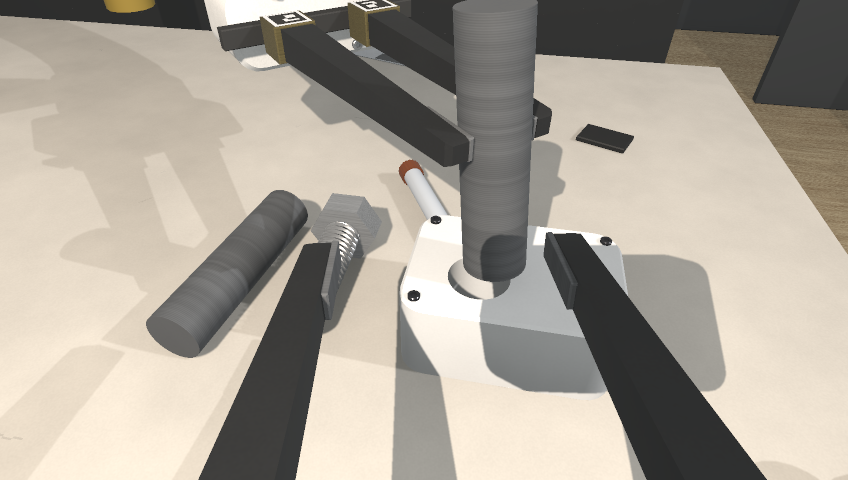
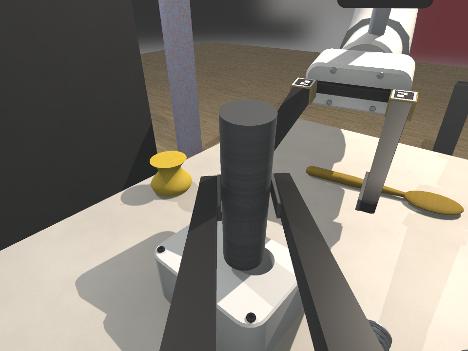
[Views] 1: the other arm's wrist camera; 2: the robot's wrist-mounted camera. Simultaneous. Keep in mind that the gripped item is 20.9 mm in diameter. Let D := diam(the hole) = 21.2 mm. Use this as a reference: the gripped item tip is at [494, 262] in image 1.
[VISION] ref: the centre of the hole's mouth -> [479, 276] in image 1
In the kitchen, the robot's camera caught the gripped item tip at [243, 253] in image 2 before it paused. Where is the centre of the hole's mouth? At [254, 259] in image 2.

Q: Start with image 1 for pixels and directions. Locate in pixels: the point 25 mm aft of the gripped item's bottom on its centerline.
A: [494, 197]
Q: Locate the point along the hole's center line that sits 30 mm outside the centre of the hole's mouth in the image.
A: [486, 204]
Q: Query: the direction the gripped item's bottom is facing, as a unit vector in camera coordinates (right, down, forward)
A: [0.07, 0.82, 0.56]
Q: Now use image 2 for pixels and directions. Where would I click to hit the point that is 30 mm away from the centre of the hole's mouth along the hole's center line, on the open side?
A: [255, 214]
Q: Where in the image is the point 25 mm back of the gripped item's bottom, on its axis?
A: [244, 219]
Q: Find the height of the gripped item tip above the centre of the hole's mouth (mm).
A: 4.2 mm
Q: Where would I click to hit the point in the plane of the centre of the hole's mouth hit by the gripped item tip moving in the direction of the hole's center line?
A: [243, 259]
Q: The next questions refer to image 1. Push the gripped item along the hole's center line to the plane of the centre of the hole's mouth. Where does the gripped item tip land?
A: [493, 271]
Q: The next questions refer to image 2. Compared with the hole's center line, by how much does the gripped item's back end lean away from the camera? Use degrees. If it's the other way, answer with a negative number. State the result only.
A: -7
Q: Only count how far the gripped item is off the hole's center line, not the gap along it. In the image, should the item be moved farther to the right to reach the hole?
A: Yes
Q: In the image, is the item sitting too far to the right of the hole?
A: No
